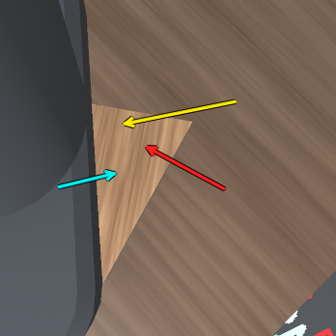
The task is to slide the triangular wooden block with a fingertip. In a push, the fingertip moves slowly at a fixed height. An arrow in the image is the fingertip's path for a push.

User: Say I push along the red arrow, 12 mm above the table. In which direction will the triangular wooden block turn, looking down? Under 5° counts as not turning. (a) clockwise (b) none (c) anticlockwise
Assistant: c
